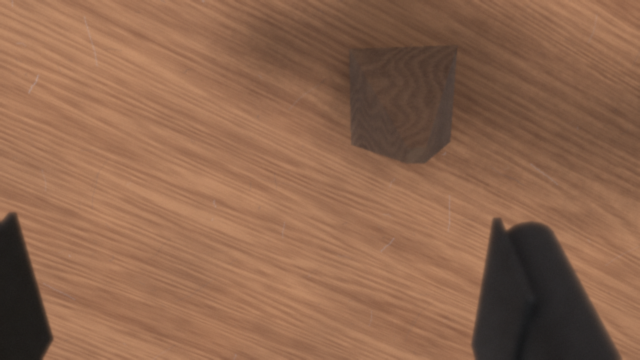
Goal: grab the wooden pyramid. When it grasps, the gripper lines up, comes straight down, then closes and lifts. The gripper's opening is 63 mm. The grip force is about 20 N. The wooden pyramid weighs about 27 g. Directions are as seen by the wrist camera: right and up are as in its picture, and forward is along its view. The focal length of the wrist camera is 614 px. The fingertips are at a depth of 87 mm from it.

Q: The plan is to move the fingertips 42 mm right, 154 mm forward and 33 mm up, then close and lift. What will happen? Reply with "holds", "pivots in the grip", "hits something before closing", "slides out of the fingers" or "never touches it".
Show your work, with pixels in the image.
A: Open fingertips: [323, 132] and [484, 133]
Their height above the table: 37 mm
Way in: clear.
The fingers overlap it by 19 mm from their tips.
Width at the pads: 19 mm
Once gripped, the pads press on it about 20° from head-on.
Weight: about 27 g
Center of mass: [405, 111], 0 mm horizontally from the middle of where it's gripped
The pads can hold that.
Answer: holds

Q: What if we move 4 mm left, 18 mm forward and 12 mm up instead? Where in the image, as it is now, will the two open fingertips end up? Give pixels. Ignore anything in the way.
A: [61, 192] and [429, 196]

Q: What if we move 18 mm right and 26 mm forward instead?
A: [198, 256] and [541, 260]

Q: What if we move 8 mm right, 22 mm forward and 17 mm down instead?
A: [137, 353] and [493, 358]

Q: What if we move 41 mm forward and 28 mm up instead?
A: [127, 113] and [429, 115]

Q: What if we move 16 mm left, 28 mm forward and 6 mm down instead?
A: [21, 288] and [356, 292]
